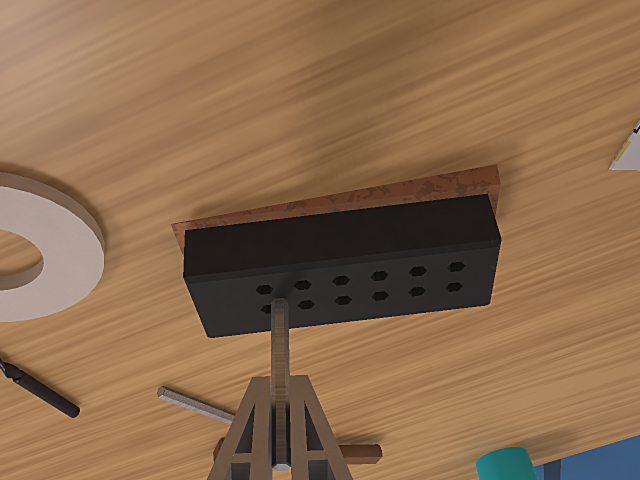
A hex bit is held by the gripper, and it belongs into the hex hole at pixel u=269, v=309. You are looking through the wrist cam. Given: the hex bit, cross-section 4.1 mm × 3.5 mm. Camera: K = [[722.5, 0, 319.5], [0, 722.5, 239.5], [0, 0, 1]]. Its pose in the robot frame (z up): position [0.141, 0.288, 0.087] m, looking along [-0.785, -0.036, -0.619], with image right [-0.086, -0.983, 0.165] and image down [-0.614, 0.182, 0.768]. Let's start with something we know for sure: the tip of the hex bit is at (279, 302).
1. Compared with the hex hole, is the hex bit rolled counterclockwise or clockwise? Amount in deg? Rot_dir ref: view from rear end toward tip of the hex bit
Clockwise, 6°
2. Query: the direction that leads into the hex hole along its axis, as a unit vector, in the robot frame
[0.00, -0.08, -1.00]
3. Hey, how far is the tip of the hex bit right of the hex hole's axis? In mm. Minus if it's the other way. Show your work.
Tip at (279, 302), hex hole at (269, 309)
Gap along the axis ≈ 1.4 mm
Pushed straight in, it lands at (279, 297)
Its miss has a component of 10.3 px right
Scale that way ≈ 4.18 px/mm
Offset = 10.3 / 4.18 = 2.5 mm
Final answer: +2.5
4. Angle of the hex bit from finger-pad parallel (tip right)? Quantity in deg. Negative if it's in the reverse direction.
0
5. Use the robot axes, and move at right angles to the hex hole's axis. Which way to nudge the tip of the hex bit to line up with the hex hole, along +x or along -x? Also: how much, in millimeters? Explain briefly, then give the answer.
Move right ≈ -2.5 mm, along [-0.10, -0.99, 0.08]
Move farther from the camera ≈ 4.9 mm, along [-0.99, 0.10, -0.01]
x: -2.5 × -0.1 + 4.9 × -0.99 = -4.6 mm
Final answer: -x, 4.6 mm
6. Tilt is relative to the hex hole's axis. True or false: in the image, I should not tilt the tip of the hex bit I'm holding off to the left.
False
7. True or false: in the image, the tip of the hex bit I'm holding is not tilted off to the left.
True
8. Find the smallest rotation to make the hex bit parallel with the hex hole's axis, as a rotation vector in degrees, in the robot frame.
[2, -5, 0]
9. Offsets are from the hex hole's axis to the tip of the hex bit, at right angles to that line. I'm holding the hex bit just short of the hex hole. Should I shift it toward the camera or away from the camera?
I should shift it away from the camera.
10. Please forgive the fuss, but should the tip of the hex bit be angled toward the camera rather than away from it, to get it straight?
Yes
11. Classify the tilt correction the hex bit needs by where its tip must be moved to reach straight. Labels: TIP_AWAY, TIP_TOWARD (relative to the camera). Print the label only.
TIP_TOWARD
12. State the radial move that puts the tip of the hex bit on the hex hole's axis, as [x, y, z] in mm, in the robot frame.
[-4.7, 3.0, -0.2]
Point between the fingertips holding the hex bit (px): (281, 411)
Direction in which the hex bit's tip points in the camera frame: [-0.05, -0.73, 0.68]
